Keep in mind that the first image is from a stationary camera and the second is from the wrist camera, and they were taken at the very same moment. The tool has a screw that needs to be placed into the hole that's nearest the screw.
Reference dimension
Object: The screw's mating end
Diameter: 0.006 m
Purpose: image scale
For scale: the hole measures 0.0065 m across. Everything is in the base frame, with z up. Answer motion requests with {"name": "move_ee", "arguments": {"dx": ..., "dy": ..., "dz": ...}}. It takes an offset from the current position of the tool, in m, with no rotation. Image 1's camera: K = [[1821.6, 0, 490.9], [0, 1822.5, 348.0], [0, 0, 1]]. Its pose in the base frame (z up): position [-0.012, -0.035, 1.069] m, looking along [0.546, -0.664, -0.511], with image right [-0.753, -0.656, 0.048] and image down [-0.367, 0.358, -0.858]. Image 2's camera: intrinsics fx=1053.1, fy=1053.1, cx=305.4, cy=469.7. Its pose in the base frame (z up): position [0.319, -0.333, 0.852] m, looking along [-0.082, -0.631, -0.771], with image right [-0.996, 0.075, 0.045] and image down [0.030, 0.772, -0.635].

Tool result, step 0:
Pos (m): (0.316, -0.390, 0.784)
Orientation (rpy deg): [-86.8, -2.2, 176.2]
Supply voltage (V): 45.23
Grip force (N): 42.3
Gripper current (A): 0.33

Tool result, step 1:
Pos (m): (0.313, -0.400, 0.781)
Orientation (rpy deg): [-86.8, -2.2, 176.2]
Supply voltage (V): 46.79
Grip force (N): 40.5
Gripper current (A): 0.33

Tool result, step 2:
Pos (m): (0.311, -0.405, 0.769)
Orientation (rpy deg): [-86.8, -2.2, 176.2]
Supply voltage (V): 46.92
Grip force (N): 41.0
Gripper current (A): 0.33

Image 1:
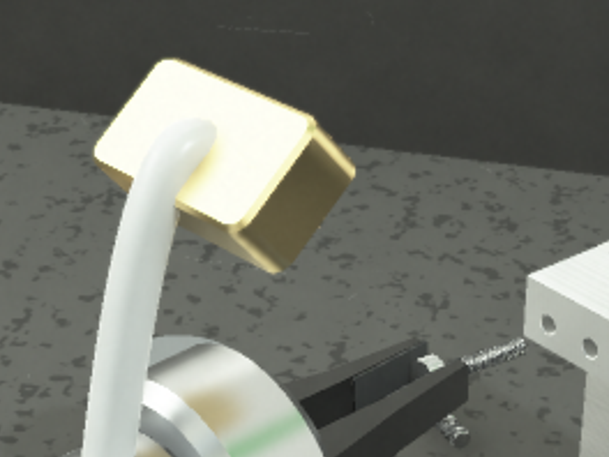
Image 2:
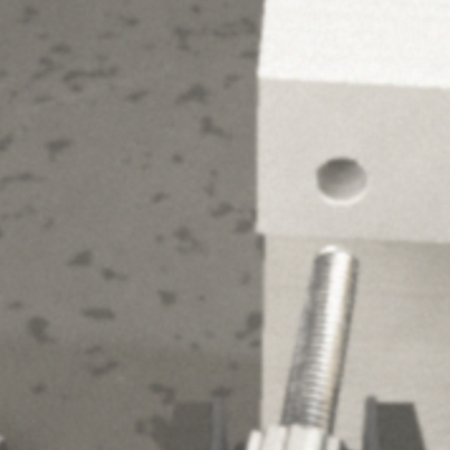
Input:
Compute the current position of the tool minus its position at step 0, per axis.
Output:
(-0.005, -0.015, -0.015)

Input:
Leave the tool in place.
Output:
{"name": "move_ee", "arguments": {"dx": 0.000, "dy": 0.000, "dz": 0.000}}
